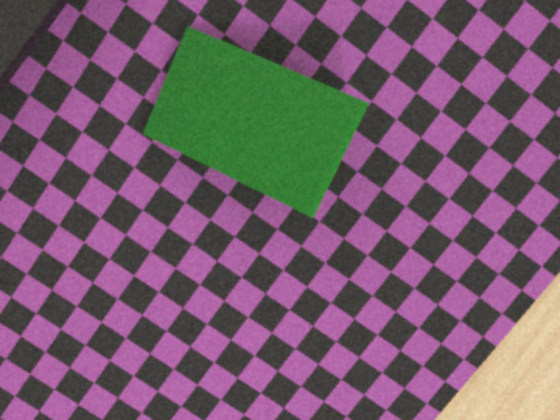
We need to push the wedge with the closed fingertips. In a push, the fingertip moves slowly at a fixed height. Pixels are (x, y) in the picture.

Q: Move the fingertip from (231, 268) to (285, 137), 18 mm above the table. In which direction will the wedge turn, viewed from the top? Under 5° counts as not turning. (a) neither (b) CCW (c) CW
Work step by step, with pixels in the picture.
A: In the picture, it goes mostly up.
The center of mass is at (270, 128).
The push's line passes right of the center of mass.
Pushing up, right of the center of mass, turns it counterclockwise.
Answer: b
